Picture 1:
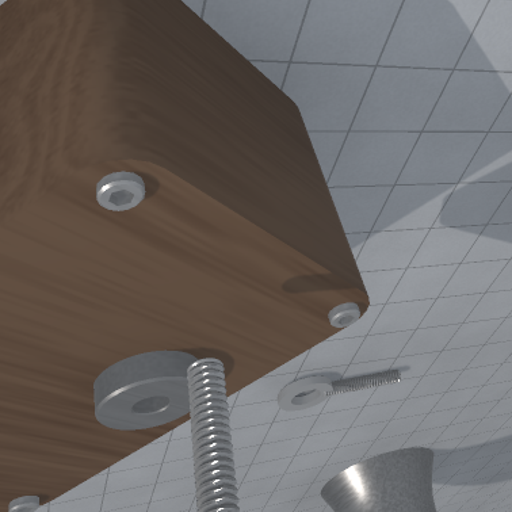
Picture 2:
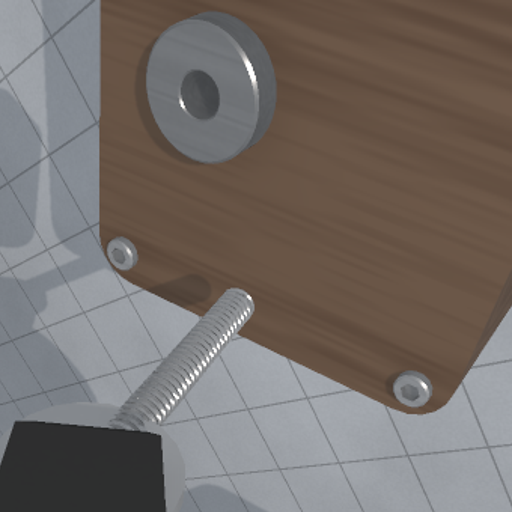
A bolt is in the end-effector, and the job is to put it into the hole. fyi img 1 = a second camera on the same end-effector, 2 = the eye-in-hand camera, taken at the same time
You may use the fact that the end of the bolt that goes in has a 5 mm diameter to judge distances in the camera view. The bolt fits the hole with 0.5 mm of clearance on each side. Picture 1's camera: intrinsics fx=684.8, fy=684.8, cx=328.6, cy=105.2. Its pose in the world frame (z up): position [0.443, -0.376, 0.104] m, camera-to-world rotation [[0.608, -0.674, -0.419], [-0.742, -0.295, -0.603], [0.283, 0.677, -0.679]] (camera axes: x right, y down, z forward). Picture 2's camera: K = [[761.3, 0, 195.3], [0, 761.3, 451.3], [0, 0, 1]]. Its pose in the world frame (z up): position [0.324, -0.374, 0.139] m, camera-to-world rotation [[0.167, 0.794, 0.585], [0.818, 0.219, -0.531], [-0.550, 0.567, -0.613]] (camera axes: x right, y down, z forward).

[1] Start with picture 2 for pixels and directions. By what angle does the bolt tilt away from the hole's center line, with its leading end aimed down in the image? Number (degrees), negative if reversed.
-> -5
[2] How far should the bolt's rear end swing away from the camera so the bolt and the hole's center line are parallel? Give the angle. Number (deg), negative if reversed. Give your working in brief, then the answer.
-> Leading end at (238, 303)
20 mm back along its center line: (169, 383)
If it were straight, that would be at (153, 377)
The difference has a component of 8.5 px toward the camera
At about 5.42 px/mm, that's 8.5 / 5.42 = 1.6 mm
Its rear end leans asin(1.6 / 20) = 5° that way, so its leading end points away from the camera
Answer: 5
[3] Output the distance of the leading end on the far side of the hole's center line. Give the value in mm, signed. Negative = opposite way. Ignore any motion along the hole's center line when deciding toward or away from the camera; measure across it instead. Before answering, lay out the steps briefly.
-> Picture 2: leading end at (238, 303), hole at (198, 96)
Picture 1: leading end at (205, 367), hole at (151, 405)
Let g be the gap along the axis, d the offset away from picture 2's camera, and s the offset downward in picture 2
s ≈ 24.9 mm
In picture 2 it looks 5.8 mm out along the axis: 0.6 g + 0.78 d - 0.15 s = 5.8
In picture 1 it looks -3.2 mm out along the axis: 0.91 g + 0.01 d - 0.41 s = -3.2
Solving: g = 7.6 mm, d = 6.4 mm
Answer: 6.4
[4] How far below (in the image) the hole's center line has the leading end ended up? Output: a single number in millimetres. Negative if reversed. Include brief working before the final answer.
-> Leading end at (238, 303), hole at (198, 96)
Gap along the axis ≈ 7.4 mm
Pushed straight in, it lands at (265, 280)
Its miss has a component of 189.0 px down in the image
Scale that way ≈ 7.59 px/mm
Offset = 189.0 / 7.59 = 24.9 mm
Answer: 24.9
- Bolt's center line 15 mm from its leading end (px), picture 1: (215, 482)
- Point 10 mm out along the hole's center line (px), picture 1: (158, 469)
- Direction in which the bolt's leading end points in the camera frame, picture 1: [-0.22, -0.62, 0.75]
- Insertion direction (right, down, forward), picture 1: [-0.28, -0.68, 0.68]
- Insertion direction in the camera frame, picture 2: [0.55, -0.57, 0.61]
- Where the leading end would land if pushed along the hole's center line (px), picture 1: (196, 318)
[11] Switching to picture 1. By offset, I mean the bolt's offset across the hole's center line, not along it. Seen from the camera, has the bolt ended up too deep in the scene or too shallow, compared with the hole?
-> Too shallow
